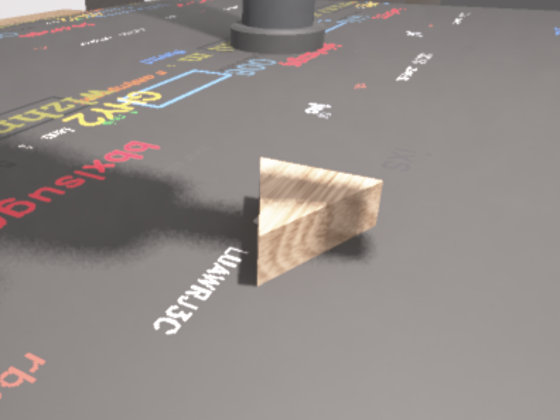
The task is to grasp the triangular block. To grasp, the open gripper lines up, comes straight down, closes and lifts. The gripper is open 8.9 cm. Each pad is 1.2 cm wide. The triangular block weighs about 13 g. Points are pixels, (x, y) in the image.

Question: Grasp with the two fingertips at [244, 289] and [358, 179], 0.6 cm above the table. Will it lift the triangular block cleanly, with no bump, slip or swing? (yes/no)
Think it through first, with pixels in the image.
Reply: Way in: clear.
The fingers overlap it by 1.1 cm from their tips.
Width at the pads: 5.5 cm
Once gripped, the pads press on it head-on.
Weight: about 13 g
Center of mass: [300, 210], 1.1 cm horizontally from the middle of where it's gripped
The pads can hold that.
Answer: yes
